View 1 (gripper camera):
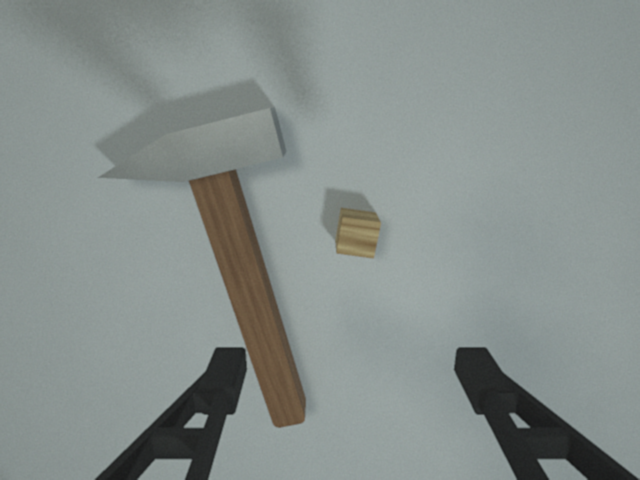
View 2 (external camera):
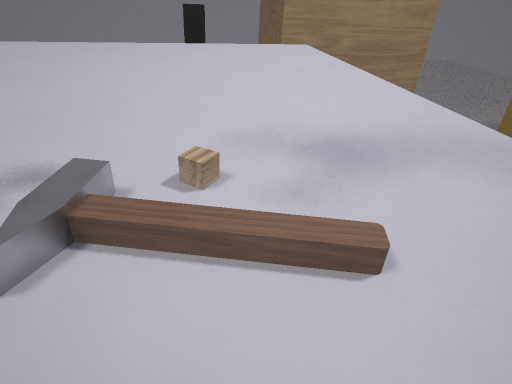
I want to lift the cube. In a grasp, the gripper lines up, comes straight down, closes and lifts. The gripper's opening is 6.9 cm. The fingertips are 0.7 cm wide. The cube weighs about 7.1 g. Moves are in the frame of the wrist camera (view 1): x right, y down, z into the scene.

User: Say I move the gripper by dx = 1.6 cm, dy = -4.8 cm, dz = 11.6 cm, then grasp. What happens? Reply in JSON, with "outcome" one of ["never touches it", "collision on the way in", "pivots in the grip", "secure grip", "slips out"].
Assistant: {"outcome": "secure grip"}

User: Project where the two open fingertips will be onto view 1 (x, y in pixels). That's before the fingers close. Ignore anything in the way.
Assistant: (306, 226) and (418, 226)

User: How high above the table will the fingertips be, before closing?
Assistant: 0.9 cm
